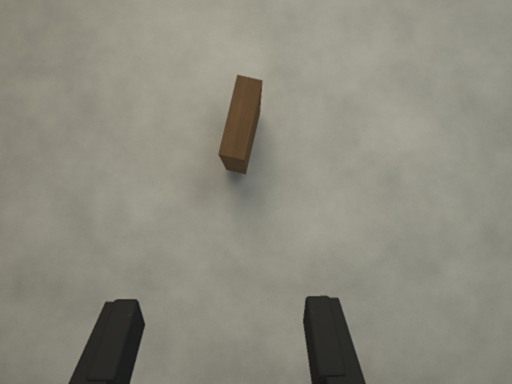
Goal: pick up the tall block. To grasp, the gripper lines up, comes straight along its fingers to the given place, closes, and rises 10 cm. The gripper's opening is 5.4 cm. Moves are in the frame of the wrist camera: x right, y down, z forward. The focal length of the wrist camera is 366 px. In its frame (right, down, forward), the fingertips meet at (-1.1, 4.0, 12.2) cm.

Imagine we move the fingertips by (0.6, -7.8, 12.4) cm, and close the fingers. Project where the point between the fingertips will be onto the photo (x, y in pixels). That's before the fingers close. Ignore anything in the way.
(249, 135)

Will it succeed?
Yes
